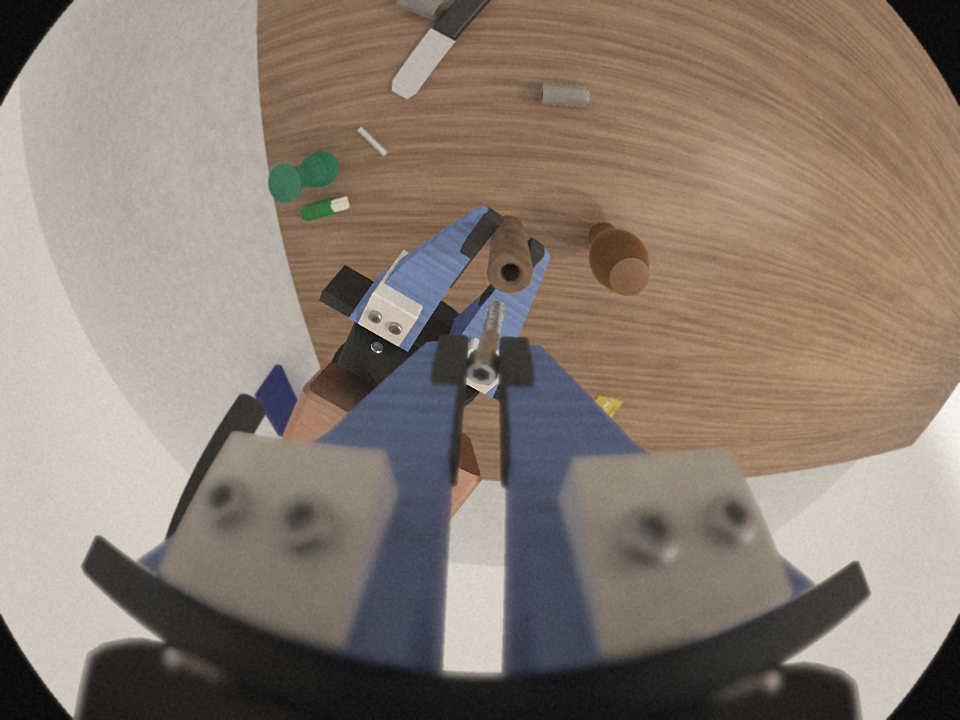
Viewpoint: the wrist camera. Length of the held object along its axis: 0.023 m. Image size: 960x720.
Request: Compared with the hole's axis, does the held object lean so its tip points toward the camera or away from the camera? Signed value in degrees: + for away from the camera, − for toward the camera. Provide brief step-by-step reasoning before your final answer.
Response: Tip at [497, 306]
20 mm back along its center line: [483, 363]
If it were straight, that would be at [494, 356]
The difference has a component of 6.9 px away from the camera
At about 4.2 px/mm, that's 6.9 / 4.2 = 1.6 mm
Its back end leans asin(1.6 / 20) = 5° that way, so its tip points toward the camera
Final answer: -5
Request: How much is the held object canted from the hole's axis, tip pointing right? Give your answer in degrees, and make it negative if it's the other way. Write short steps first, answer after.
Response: Tip at [497, 306]
20 mm back along its center line: [483, 363]
If it were straight, that would be at [494, 356]
The difference has a component of 11.3 px left
At about 5.27 px/mm, that's 11.3 / 5.27 = 2.1 mm
Its back end leans asin(2.1 / 20) = 6° that way, so its tip points right
Final answer: 6
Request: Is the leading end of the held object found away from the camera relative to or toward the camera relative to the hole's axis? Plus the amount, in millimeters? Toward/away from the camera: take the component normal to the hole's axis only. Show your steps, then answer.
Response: Tip at [497, 306], hole at [510, 273]
Gap along the axis ≈ 3.6 mm
Pushed straight in, it lands at [497, 299]
Its miss has a component of 26.0 px away from the camera
Scale that way ≈ 3.74 px/mm
Offset = 26.0 / 3.74 = 7.0 mm
Final answer: Away, 7.0 mm
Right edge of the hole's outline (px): [520, 273]
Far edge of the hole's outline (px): [510, 282]
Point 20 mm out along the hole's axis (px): [511, 315]
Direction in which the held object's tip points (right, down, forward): [0.17, -0.66, 0.73]
